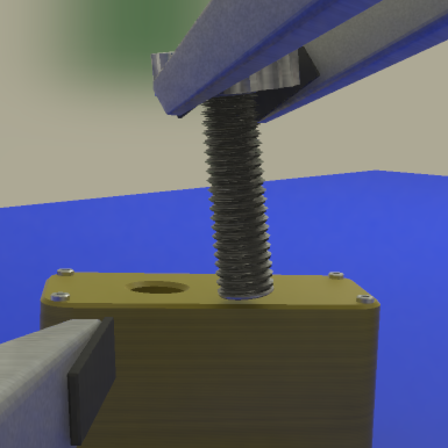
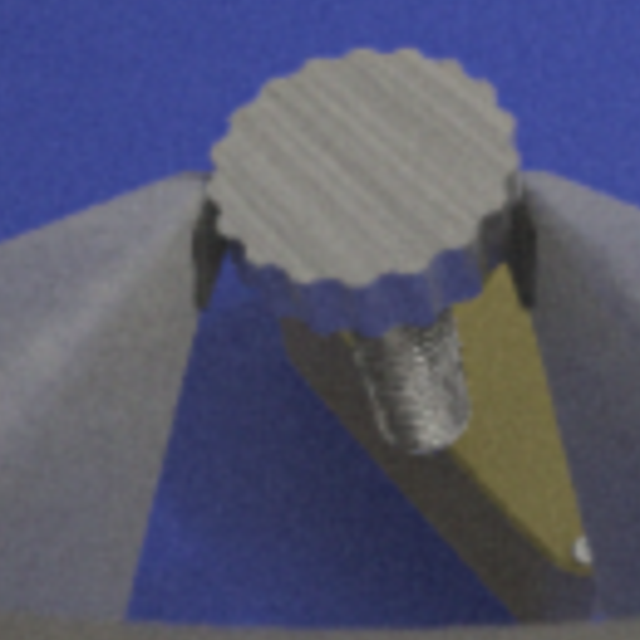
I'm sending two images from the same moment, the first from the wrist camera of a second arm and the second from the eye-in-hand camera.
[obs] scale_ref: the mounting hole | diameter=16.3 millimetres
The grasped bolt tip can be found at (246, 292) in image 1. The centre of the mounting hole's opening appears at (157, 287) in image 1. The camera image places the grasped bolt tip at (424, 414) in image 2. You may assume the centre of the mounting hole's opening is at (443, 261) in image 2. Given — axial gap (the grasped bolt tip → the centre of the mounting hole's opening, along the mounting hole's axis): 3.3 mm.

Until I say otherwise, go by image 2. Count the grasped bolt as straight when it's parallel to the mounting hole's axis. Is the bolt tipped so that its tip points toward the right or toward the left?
Its tip points toward the right.
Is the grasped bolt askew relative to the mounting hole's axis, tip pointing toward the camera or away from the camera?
toward
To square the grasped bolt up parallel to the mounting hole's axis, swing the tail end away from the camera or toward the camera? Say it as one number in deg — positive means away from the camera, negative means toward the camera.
-4
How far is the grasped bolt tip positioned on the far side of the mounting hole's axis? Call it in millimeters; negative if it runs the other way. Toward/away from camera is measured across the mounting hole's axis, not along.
-32.5
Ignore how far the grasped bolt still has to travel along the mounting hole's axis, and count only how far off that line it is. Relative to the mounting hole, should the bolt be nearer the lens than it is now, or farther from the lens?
Farther
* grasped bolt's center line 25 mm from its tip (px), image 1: (238, 203)
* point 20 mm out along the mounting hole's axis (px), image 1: (159, 219)
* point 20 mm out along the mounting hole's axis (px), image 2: (445, 200)
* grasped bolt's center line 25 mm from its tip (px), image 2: (404, 336)
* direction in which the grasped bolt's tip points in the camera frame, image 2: [0.16, 0.72, 0.67]
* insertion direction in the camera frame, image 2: [0.04, 0.67, 0.74]
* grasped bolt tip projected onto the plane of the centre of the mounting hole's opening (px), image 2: (424, 421)
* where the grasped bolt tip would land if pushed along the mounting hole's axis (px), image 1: (245, 304)
